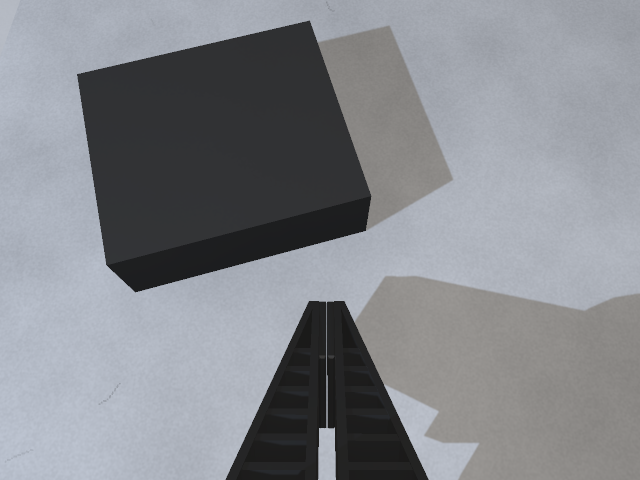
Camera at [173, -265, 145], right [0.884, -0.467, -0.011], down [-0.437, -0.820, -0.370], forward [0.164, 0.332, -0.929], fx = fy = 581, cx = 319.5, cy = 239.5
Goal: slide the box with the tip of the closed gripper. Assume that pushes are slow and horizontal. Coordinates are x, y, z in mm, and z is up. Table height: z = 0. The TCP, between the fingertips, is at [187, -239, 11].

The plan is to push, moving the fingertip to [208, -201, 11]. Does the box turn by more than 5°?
Yes

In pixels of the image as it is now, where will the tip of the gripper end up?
[331, 171]

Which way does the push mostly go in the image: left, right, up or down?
up

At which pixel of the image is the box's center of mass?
[224, 154]

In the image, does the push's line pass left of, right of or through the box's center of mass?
Right of it

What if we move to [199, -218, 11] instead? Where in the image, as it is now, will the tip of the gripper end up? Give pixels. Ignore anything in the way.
[328, 239]
